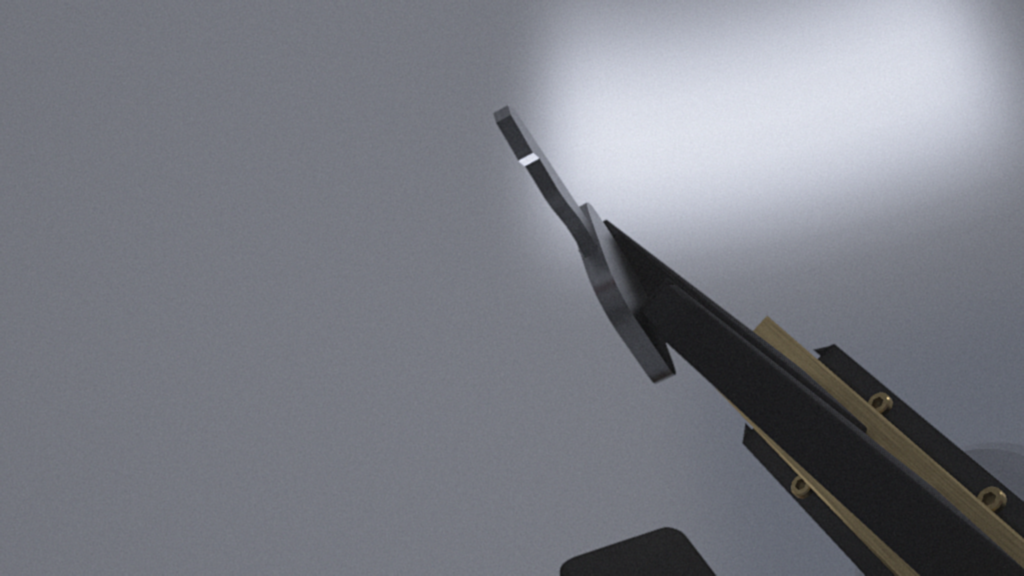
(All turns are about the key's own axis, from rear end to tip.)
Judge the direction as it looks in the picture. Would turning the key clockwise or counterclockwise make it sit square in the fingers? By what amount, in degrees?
Counterclockwise, 16°
